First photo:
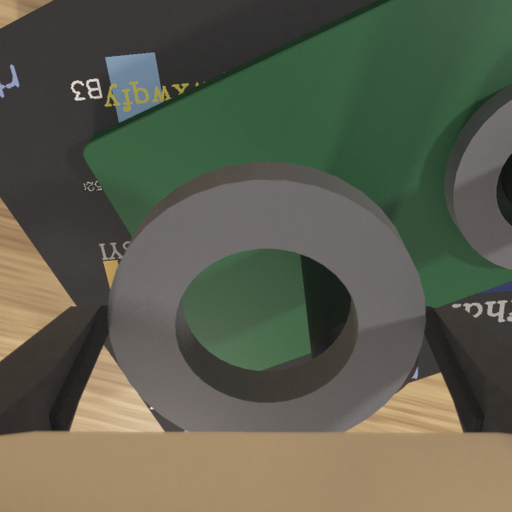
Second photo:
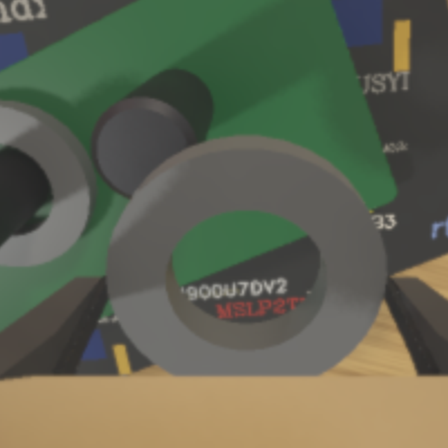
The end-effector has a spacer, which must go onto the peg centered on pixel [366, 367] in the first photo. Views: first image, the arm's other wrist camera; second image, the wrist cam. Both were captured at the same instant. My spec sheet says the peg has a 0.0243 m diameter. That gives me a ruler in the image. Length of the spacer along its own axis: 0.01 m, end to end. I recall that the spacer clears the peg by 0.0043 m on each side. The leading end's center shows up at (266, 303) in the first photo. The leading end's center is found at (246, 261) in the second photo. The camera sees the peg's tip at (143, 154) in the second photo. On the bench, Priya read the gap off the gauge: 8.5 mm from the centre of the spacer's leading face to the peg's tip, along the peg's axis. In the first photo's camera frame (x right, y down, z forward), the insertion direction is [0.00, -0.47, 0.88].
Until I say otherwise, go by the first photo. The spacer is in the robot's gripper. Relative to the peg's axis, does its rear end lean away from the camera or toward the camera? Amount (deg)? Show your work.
Leading end at (266, 303)
10 mm back along its center line: (266, 331)
If it were straight, that would be at (266, 331)
The difference has a component of 0.4 px toward the camera
At about 4.66 px/mm, that's 0.4 / 4.66 = 0.1 mm
Its rear end leans asin(0.1 / 10) = 1° that way, so its leading end points away from the camera
Answer: 1° toward
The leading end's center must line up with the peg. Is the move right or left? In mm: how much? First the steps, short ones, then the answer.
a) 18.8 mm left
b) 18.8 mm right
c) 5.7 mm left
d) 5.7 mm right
Leading end at (266, 303), peg at (366, 367)
Gap along the axis ≈ 8.5 mm
Pushed straight on, it lands at (266, 281)
Its miss has a component of 87.0 px left
Scale that way ≈ 4.62 px/mm
Offset = 87.0 / 4.62 = 18.8 mm
Answer: b
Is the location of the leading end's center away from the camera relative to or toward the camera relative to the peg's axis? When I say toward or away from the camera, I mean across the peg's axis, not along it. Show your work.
The first photo: leading end at (266, 303), peg at (366, 367)
The second photo: leading end at (246, 261), peg at (143, 154)
Let g be the gap along the axis, d the offset away from the first photo's camera, and s the offset to the right in the first photo
s ≈ -18.8 mm
In the first photo it looks -16.2 mm out along the axis: 0.62 g + 0.78 d + 0.09 s = -16.2
In the second photo it looks 6.2 mm out along the axis: 0.33 g - 0.64 d + 0.69 s = 6.2
Solving: g = 8.7 mm, d = -25.5 mm
Answer: Toward
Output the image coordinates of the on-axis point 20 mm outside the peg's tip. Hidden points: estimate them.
(382, 430)
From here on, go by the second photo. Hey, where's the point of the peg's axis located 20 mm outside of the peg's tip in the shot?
(122, 184)
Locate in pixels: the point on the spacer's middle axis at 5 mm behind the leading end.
(246, 272)
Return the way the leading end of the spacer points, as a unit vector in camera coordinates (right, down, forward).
[0.00, -0.40, 0.91]
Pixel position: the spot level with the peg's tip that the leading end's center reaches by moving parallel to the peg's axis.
(246, 244)
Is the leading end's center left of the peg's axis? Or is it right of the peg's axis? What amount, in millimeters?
27.8 mm right
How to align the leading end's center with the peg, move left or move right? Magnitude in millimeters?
27.8 mm left
